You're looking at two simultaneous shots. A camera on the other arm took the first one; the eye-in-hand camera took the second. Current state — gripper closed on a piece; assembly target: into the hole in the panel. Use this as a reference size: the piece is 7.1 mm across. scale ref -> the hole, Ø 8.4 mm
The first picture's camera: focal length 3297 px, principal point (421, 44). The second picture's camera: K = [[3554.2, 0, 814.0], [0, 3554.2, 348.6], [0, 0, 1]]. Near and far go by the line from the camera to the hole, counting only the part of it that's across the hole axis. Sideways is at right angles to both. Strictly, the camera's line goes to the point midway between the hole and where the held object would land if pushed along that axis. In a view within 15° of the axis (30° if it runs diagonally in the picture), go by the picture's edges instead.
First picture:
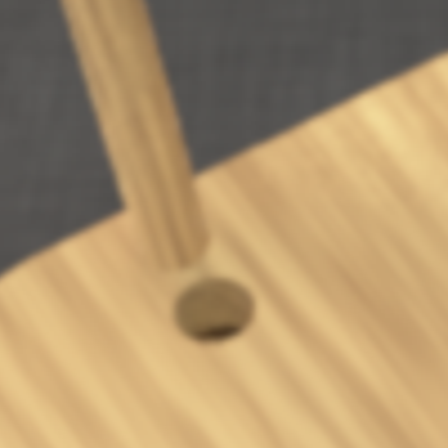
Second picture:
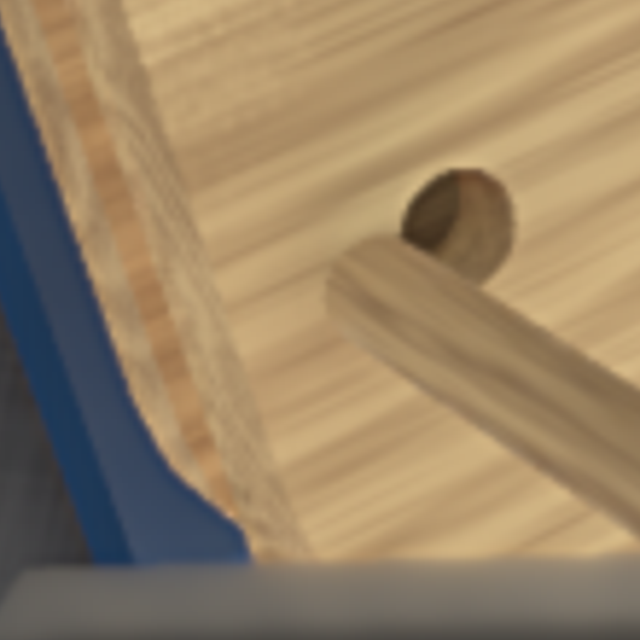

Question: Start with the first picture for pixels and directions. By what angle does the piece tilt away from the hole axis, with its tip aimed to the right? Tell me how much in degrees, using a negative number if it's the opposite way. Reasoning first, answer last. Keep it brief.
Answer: Tip at (175, 244)
30 mm back along its center line: (116, 45)
If it were straight, that would be at (134, 39)
The difference has a component of 19.1 px to the left
At about 10.75 px/mm, that's 19.1 / 10.75 = 1.8 mm
Its back end leans asin(1.8 / 30) = 3° that way, so its tip points to the right
So: 3

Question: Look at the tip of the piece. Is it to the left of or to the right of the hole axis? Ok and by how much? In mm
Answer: Left, 2.6 mm

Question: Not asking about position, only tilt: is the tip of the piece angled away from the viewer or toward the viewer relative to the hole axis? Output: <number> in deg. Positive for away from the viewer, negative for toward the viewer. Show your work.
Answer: If it were straight, the piece would be seen about 40° from end-on
It's seen about 40° from end-on
Its back end leans 40 - 40 = 0°
So: 0

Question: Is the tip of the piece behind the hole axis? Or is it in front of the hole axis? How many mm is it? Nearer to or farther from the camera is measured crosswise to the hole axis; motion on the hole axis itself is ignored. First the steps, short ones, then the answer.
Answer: The first picture: tip at (175, 244), hole at (214, 309)
The second picture: tip at (375, 289), hole at (458, 231)
Let g be the gap along the axis, d the offset away from the first picture's camera, and s the offset to the right in the first picture
s ≈ -2.6 mm
In the first picture it looks 7.2 mm out along the axis: 0.63 g + 0.77 d = 7.2
In the second picture it looks -3.0 mm out along the axis: 0.52 g - 0.76 d - 0.39 s = -3.0
Solving: g = 2.7 mm, d = 7.1 mm
So: Behind, 7.1 mm
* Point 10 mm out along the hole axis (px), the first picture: (201, 245)
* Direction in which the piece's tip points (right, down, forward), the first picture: [0.13, 0.66, 0.74]
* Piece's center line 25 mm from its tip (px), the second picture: (574, 420)
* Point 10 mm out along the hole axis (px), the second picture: (534, 268)
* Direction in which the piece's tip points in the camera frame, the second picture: [-0.55, -0.31, 0.78]
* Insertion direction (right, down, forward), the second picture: [-0.55, -0.26, 0.80]
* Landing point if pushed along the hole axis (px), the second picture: (356, 279)
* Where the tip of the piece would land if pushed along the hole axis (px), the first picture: (178, 261)

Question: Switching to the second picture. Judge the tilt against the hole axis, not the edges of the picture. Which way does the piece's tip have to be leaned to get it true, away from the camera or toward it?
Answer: Away

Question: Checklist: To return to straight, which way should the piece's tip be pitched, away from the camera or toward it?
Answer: The tip should be pitched 2° away from the camera.
